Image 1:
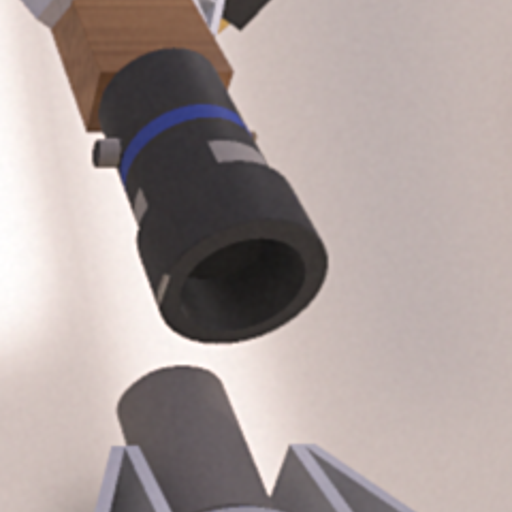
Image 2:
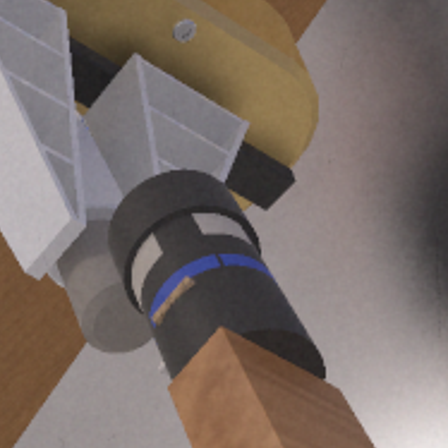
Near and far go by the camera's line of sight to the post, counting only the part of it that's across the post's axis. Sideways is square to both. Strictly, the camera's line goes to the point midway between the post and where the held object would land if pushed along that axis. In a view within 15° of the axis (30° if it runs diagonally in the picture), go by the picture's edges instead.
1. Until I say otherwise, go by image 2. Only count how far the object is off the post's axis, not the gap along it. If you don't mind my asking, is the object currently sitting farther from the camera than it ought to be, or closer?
closer
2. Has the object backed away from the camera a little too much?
No
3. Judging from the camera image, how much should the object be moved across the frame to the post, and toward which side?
13 mm toward the left
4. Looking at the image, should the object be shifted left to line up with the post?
Yes
